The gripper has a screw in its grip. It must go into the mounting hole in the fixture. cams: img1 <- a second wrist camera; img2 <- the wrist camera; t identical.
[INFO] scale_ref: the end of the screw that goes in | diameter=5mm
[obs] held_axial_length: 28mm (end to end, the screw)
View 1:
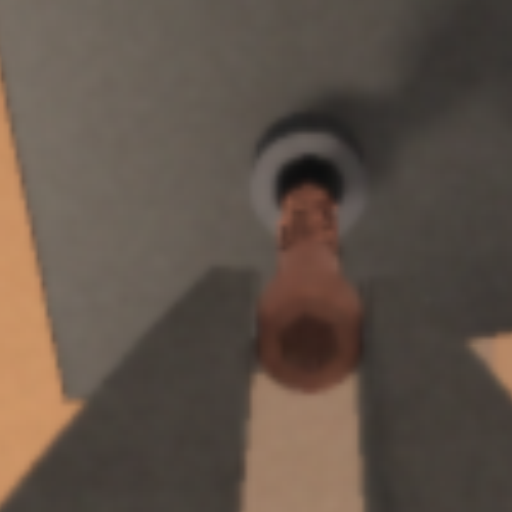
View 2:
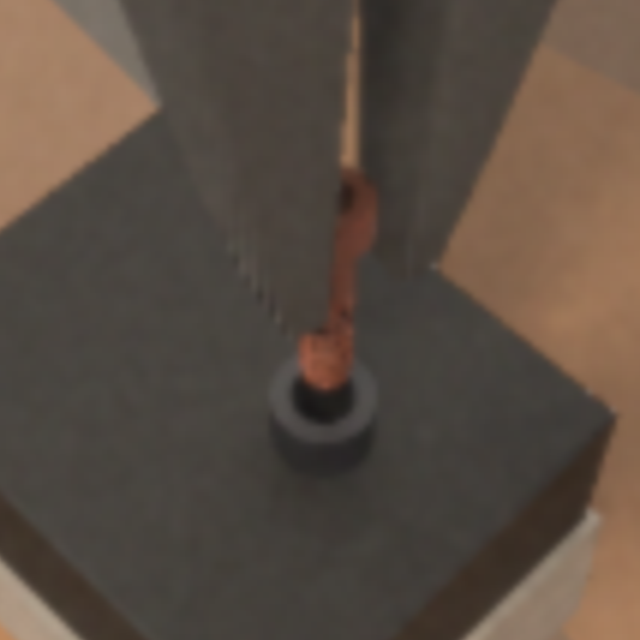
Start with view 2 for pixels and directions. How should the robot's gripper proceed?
It's lined up and straight, so slide it straight in.
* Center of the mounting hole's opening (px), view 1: x=308, y=188
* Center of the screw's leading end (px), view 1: x=308, y=213
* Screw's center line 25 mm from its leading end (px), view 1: x=309, y=325
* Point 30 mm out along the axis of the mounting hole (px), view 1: x=309, y=314
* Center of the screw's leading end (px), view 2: x=325, y=366
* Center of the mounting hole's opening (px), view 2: x=323, y=395
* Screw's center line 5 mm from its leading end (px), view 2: x=326, y=339
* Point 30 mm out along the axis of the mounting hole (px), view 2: x=328, y=223
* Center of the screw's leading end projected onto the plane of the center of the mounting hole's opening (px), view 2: x=324, y=397
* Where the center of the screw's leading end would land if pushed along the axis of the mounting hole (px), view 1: x=308, y=191
